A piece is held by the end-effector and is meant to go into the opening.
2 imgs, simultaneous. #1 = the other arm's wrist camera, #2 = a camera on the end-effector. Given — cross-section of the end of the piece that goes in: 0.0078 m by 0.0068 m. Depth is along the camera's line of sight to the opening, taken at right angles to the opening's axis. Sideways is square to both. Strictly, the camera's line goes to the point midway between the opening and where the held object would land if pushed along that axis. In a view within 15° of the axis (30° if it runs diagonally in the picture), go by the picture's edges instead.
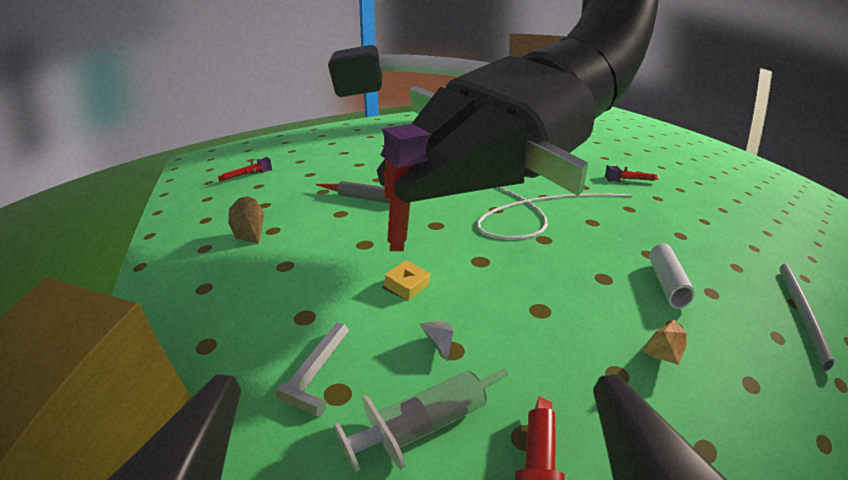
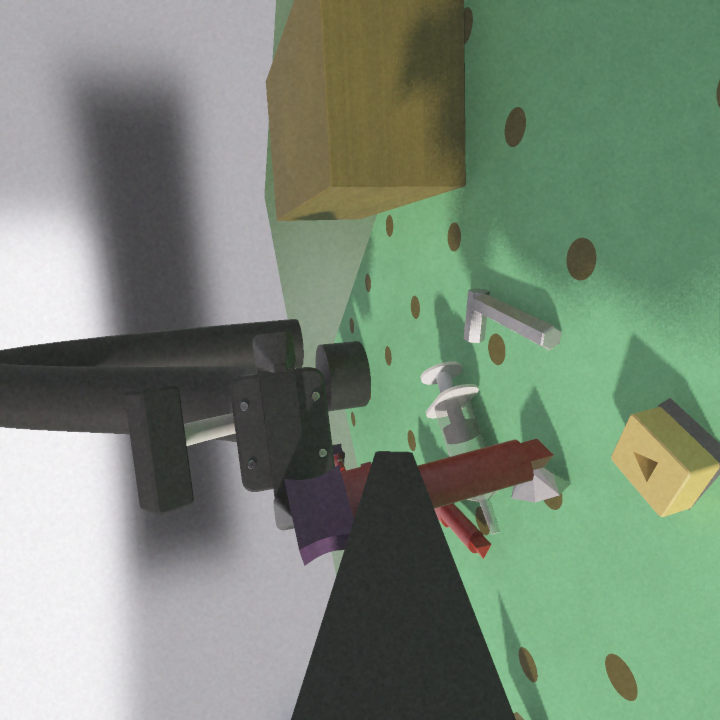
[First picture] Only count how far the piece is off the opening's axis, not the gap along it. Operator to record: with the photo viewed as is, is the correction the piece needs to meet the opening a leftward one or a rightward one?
Rightward

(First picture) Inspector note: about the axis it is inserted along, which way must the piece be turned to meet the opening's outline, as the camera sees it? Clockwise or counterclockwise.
counterclockwise

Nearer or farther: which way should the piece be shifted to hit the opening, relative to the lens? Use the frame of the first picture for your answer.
Farther

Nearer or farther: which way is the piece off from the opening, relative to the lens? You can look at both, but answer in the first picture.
Nearer

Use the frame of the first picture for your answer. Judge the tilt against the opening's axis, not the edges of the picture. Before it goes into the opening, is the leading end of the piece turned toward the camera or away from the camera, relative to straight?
away

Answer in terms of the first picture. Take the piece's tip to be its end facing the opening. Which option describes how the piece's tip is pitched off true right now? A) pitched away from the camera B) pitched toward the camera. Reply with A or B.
A

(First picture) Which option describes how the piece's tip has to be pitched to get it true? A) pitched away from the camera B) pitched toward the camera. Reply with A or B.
B
